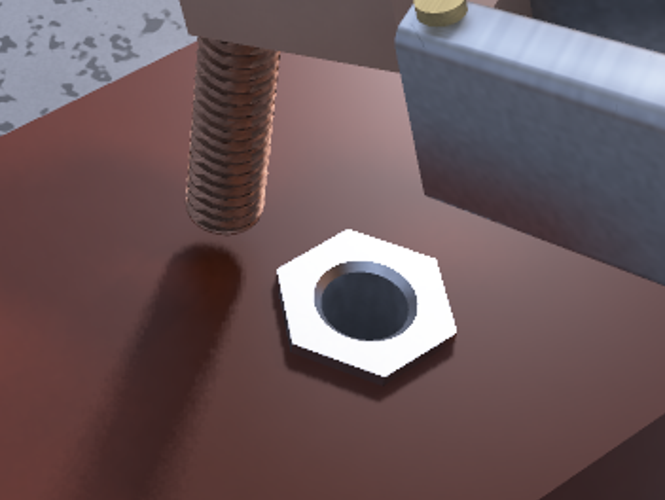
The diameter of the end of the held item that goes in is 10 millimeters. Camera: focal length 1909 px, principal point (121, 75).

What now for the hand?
Shift the held item 18.9 mm right and 9.2 mm toward the camera. Then slide it straight in.
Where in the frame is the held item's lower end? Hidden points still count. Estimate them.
(224, 208)
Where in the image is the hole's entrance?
(365, 300)
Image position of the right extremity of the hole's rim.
(409, 306)
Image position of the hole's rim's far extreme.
(368, 267)
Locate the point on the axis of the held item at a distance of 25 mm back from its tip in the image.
(237, 65)
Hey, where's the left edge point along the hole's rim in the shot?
(321, 294)
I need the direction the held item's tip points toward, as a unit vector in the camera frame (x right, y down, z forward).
[-0.02, 0.72, 0.70]
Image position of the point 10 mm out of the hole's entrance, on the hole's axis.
(375, 246)
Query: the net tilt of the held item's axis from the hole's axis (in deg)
0.0°
